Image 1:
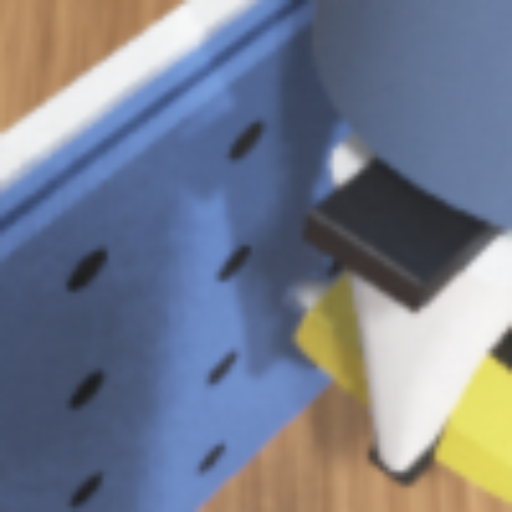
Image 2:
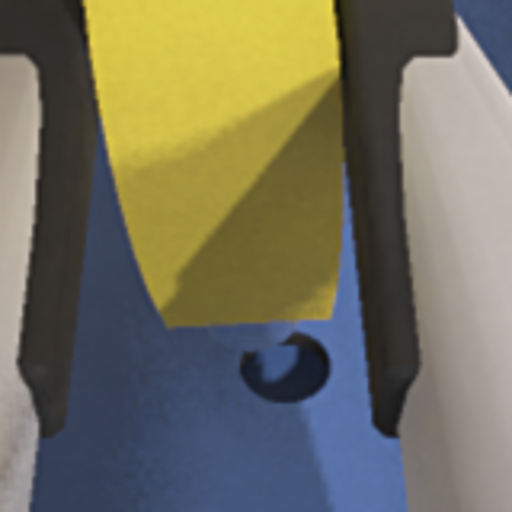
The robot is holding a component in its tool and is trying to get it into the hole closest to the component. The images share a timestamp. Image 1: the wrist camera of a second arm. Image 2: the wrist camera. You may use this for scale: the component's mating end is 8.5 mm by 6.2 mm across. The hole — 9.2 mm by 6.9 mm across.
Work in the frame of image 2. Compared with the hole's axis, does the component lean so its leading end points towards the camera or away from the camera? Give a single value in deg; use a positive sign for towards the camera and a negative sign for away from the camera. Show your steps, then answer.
If it were straight, the component would be seen about 24° from end-on
It's seen about 34° from end-on
Its tail end leans 34 - 24 = 10° away from the camera, so its leading end points towards the camera
Final answer: +10
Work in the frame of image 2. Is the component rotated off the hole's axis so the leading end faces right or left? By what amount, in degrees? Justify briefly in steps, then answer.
Leading end at (252, 320)
30 mm back along its center line: (223, 78)
If it were straight, that would be at (261, 130)
The difference has a component of 43.6 px left
At about 13.19 px/mm, that's 43.6 / 13.19 = 3.3 mm
Its tail end leans asin(3.3 / 30) = 6° that way, so its leading end points right
Final answer: right, 6°
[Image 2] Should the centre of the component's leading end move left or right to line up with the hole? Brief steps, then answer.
Leading end at (252, 320), hole at (285, 365)
Gap along the axis ≈ 11.3 mm
Pushed straight in, it lands at (250, 373)
Its miss has a component of 35.2 px left
Scale that way ≈ 10.14 px/mm
Offset = 35.2 / 10.14 = 3.5 mm
Final answer: right
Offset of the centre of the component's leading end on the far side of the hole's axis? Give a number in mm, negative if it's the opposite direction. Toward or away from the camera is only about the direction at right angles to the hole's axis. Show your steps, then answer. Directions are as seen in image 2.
Image 2: leading end at (252, 320), hole at (285, 365)
Image 1: leading end at (295, 284), hole at (233, 263)
Let g be the gap along the axis, d the offset away from image 2's camera, and s the offset to the right in image 2
s ≈ -3.5 mm
In image 2 it looks 3.2 mm out along the axis: 0.38 g + 0.92 d + 0.04 s = 3.2
In image 1 it looks 11.1 mm out along the axis: 0.93 g + 0.27 d - 0.27 s = 11.1
Solving: g = 11.2 mm, d = -1.0 mm
Final answer: -1.0
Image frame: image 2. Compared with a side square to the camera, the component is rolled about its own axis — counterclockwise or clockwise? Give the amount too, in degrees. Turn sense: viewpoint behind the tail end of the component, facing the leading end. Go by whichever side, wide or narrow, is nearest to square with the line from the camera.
clockwise, 5°
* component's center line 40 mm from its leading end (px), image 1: (479, 419)
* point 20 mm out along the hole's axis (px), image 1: (321, 324)
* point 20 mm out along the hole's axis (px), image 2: (295, 265)
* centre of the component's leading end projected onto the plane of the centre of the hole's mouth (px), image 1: (246, 251)
